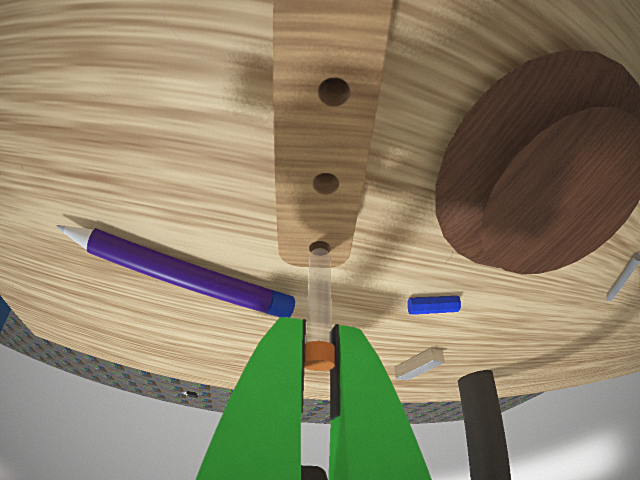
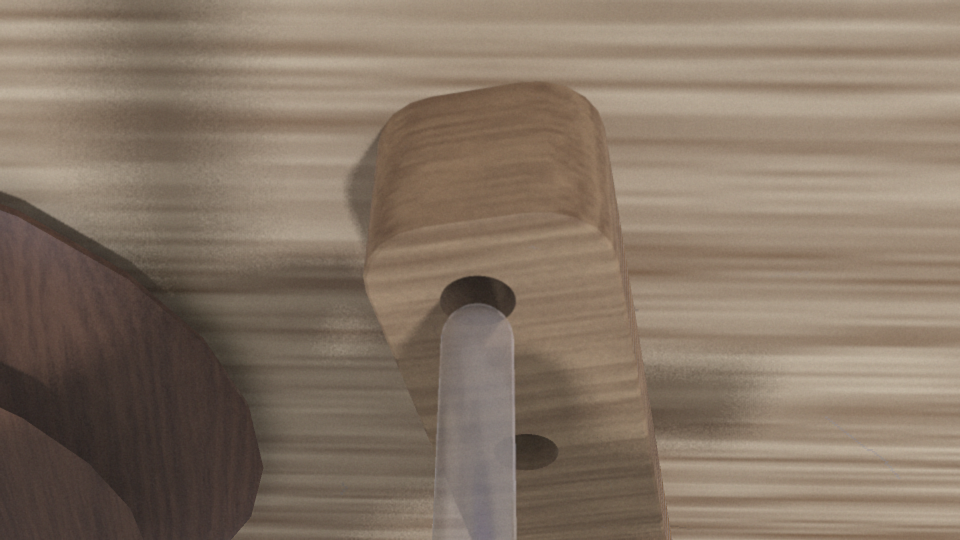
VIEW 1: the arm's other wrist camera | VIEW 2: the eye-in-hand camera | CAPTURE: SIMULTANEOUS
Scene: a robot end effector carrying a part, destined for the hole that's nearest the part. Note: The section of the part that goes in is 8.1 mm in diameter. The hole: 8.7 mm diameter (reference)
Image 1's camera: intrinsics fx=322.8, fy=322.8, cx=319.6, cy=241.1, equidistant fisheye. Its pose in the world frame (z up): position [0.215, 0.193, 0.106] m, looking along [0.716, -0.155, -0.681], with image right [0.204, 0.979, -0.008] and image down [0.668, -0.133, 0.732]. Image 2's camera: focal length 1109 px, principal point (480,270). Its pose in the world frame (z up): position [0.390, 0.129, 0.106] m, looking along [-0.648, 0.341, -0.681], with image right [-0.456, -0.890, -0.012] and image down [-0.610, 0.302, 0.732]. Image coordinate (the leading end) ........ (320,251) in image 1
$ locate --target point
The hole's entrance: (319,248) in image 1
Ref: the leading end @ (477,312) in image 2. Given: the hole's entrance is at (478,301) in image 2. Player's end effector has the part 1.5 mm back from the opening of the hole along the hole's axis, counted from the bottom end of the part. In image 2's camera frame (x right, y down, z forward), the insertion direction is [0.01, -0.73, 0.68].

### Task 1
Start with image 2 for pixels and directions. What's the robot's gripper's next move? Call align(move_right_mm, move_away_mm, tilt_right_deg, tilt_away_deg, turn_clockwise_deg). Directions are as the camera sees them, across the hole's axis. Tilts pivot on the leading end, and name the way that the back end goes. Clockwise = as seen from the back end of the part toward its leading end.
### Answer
align(0.0, -0.3, 0, 0, 0)

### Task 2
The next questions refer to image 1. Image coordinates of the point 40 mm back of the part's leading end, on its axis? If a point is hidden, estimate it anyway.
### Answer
(318,347)

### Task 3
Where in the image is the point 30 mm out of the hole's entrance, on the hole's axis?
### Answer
(319,316)

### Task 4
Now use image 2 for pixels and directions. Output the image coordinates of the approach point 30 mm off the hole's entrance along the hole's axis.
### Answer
(473,538)

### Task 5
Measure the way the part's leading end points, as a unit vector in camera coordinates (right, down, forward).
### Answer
[0.01, -0.73, 0.68]

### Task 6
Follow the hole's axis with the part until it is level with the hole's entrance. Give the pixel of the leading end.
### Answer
(477,302)

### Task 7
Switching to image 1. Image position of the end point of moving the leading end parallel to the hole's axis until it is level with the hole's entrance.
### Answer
(320,248)

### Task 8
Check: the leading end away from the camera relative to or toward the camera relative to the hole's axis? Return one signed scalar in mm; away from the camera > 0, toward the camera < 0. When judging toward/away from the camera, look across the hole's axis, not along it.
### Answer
-0.3
